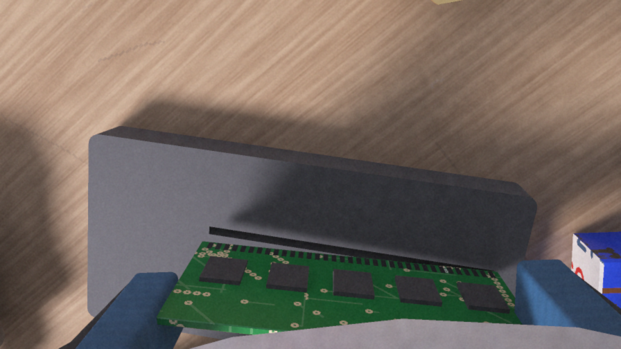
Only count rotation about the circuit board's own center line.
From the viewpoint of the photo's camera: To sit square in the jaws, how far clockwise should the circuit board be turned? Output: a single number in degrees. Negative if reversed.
-8
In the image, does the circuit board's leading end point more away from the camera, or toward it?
away
